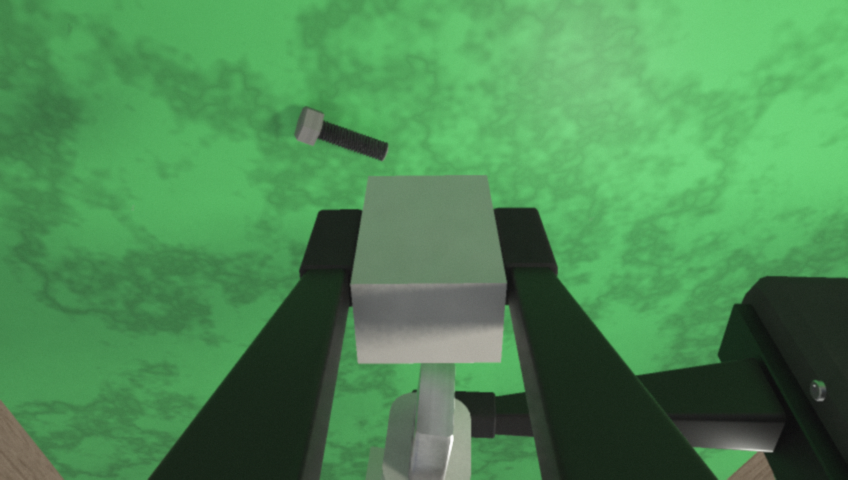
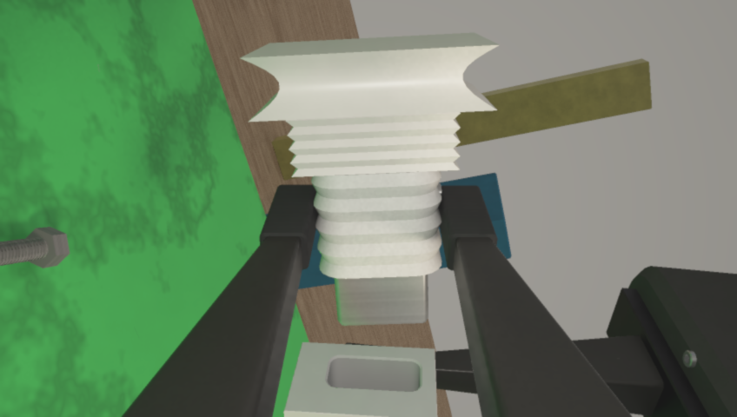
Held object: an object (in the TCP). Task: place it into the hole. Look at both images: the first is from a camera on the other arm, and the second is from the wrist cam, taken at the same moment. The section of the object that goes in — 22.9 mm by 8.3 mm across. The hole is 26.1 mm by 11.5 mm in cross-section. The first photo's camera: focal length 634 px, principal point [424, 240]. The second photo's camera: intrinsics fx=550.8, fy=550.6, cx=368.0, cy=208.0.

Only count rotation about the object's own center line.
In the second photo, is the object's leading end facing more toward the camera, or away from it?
Away
